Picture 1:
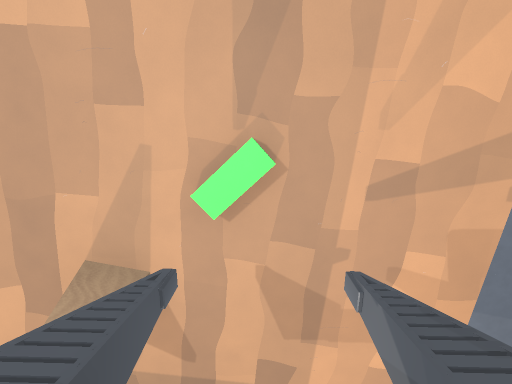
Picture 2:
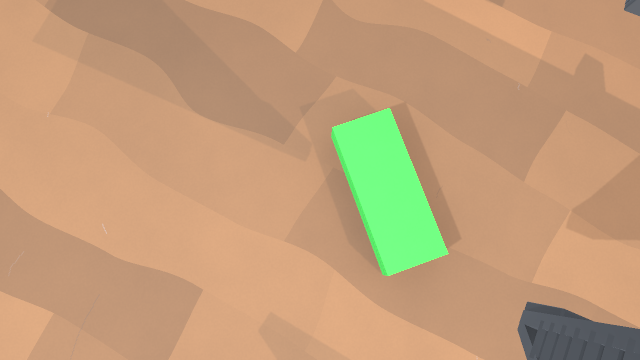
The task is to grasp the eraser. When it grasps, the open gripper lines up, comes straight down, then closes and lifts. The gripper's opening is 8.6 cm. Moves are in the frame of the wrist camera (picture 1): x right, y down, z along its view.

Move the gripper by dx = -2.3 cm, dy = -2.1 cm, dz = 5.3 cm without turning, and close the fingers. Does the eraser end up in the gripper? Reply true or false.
false

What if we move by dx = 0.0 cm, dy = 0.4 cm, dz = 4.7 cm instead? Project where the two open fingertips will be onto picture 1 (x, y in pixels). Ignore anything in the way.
[199, 258] and [319, 260]

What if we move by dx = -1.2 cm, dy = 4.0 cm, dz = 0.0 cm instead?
[153, 353] and [320, 357]

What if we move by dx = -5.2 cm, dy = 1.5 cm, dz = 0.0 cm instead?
[76, 307] and [242, 310]

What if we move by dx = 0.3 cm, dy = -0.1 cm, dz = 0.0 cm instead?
[183, 275] and [350, 278]

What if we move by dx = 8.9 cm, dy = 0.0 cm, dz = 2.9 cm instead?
[330, 261] and [466, 262]

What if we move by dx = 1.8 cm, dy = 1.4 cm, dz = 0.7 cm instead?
[214, 297] and [372, 300]
